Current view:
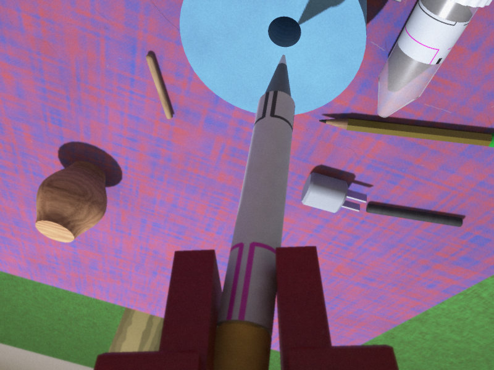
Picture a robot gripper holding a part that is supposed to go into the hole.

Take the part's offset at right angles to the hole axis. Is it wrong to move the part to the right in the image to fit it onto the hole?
Yes

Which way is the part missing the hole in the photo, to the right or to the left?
It's missing it to the right.

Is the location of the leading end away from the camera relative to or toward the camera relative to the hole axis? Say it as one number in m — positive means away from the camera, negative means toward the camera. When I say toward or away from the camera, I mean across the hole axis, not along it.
0.0019

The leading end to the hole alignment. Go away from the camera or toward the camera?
toward

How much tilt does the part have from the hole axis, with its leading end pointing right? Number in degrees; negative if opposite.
-3

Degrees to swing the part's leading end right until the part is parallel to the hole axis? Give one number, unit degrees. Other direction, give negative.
3
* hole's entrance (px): [284, 32]
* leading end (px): [283, 56]
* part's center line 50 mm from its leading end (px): [271, 137]
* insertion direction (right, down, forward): [0.18, -0.76, 0.62]
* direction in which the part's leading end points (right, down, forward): [0.13, -0.77, 0.63]
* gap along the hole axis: 0.0152 m
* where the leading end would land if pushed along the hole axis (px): [288, 37]
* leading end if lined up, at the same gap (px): [279, 51]
